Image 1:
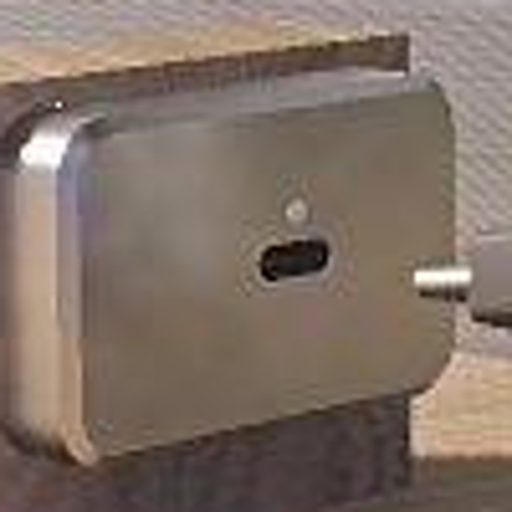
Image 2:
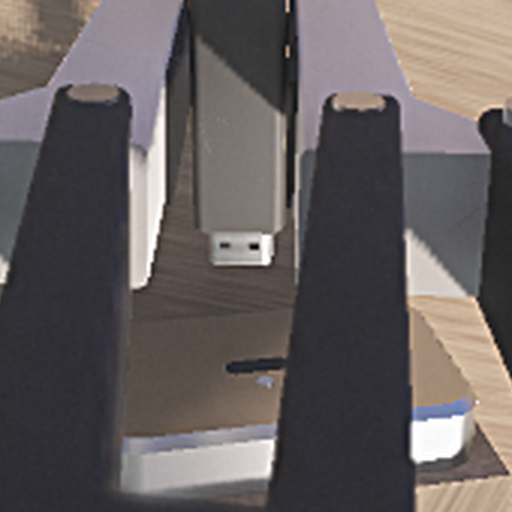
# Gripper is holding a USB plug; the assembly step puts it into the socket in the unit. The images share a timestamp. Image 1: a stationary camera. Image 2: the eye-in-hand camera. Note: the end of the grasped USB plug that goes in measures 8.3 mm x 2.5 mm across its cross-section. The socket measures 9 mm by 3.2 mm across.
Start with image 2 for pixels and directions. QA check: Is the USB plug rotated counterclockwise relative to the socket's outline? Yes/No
No
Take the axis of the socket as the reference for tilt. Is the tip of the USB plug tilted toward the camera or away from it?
away
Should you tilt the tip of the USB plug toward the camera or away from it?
toward
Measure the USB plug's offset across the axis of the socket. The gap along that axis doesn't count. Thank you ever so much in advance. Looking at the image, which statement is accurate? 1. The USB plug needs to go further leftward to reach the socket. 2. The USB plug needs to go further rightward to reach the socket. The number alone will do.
2
